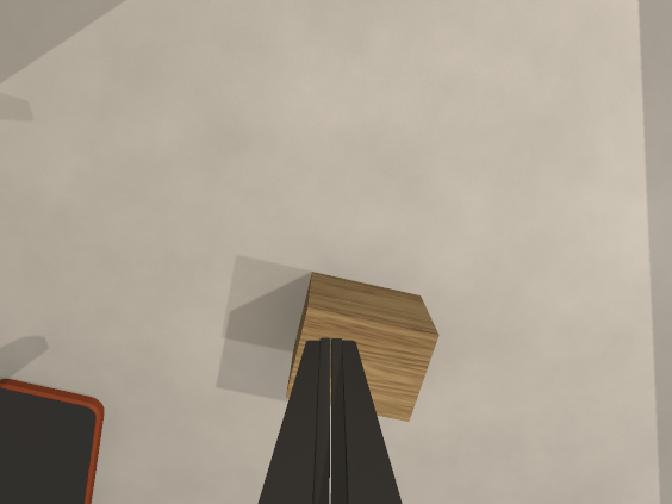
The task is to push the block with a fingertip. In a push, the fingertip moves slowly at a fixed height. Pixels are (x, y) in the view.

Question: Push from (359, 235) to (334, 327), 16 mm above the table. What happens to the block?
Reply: It slides, and turns counterclockwise by about 30° (seen from above).
